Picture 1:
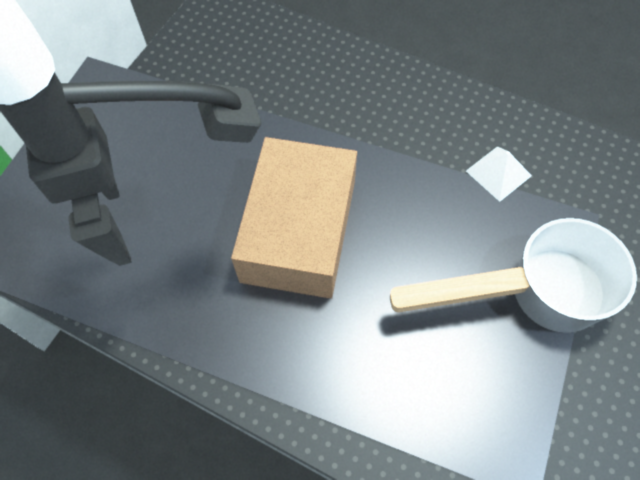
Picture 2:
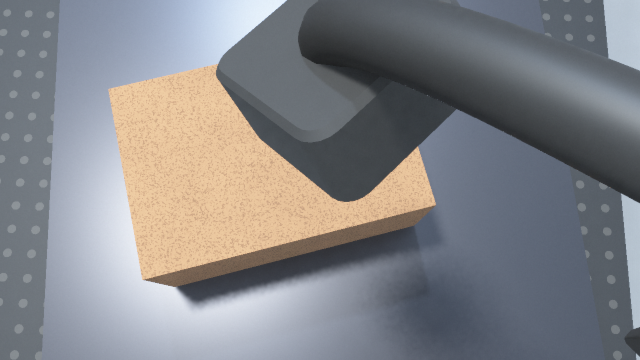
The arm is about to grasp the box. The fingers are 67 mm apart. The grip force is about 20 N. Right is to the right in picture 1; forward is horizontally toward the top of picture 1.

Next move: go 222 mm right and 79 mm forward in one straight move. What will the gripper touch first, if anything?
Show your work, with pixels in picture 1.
Path of the gripper's tip: (119, 228) to (354, 156)
Height above the table: 120 mm to 120 mm
Nothing is in the way.
Answer: Nothing
